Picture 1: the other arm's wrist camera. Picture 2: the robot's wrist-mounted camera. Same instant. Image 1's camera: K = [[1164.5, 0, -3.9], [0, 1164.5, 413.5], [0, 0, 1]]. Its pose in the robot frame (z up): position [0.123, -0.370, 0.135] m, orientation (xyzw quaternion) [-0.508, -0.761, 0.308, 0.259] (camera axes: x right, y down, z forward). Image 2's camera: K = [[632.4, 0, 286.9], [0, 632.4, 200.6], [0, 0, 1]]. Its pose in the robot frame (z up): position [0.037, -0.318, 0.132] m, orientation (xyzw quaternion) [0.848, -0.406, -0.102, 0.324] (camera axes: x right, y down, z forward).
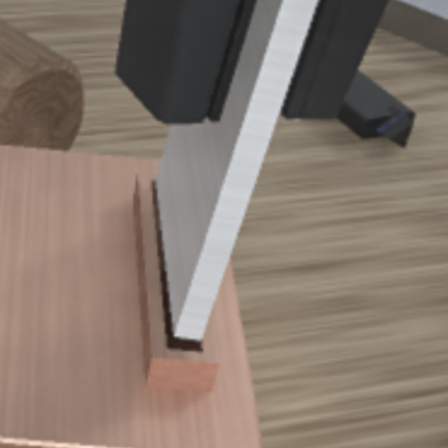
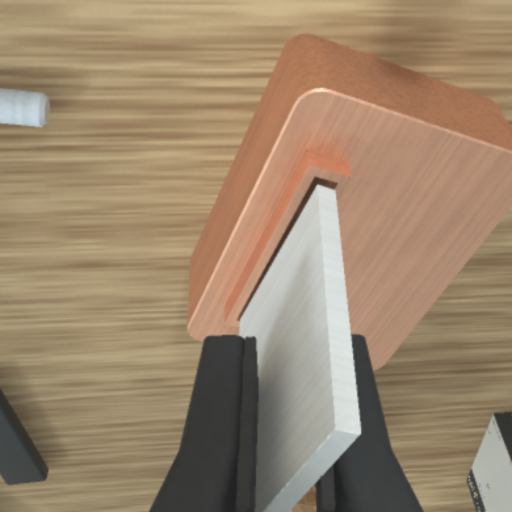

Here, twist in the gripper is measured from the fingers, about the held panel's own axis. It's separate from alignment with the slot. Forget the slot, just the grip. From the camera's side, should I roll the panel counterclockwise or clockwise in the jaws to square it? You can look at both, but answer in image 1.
counterclockwise
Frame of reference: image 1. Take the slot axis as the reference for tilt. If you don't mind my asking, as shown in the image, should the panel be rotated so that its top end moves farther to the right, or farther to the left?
Its top end should move 4° farther to the left.
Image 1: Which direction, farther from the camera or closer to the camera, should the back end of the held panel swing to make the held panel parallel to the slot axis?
Closer
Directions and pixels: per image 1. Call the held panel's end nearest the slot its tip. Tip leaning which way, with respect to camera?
Toward the camera.
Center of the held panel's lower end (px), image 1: (175, 253)
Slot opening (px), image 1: (174, 258)
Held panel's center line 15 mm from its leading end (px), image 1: (201, 170)
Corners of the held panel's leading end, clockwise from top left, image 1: (155, 181), (177, 184), (200, 341), (173, 337)
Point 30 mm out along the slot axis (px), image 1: (213, 83)
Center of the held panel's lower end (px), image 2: (283, 260)
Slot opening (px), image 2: (282, 257)
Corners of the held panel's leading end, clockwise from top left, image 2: (317, 183), (335, 189), (255, 323), (240, 319)
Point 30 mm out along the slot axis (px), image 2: (296, 370)
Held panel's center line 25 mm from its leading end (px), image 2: (283, 352)
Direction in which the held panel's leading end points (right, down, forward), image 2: [-0.01, -0.64, 0.77]
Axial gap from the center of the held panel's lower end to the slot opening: 1 mm
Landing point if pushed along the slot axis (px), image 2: (283, 257)
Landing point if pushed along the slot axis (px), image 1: (174, 258)
